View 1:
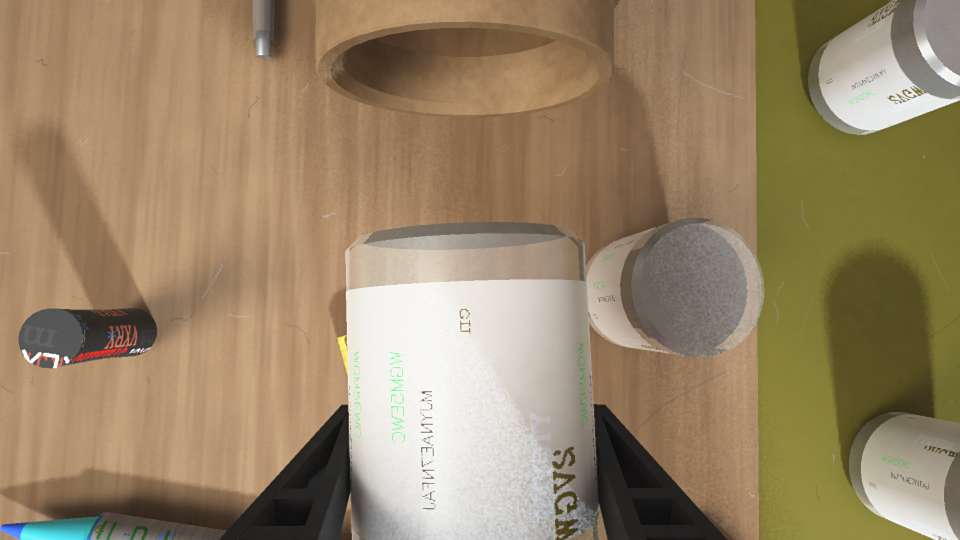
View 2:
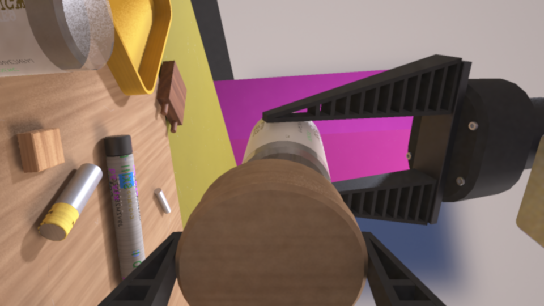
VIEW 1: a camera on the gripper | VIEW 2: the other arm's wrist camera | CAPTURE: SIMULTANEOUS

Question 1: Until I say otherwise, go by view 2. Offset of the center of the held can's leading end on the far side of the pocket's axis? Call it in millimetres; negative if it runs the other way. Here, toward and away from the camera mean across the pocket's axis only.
0

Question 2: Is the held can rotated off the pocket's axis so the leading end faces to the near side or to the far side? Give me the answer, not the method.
far side

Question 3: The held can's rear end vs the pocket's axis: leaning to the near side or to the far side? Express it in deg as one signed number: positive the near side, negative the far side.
2

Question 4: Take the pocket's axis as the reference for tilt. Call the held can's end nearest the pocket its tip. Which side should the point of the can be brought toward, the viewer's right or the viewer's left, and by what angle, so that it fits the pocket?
The viewer's right, 3°

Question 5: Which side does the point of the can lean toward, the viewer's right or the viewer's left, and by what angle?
The viewer's left, 3°
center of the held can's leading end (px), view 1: (465, 238)
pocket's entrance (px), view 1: (465, 80)
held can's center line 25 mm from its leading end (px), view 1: (470, 381)
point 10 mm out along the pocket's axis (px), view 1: (465, 133)
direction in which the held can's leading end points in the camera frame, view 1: [-0.04, -1.00, 0.09]
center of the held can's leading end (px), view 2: (283, 193)
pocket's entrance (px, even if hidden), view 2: (271, 230)
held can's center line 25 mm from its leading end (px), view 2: (284, 168)
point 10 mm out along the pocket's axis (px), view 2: (271, 215)
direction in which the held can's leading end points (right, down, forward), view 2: [-0.04, 0.37, -0.93]
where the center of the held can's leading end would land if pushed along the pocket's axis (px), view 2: (286, 230)
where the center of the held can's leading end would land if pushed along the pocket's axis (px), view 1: (465, 70)
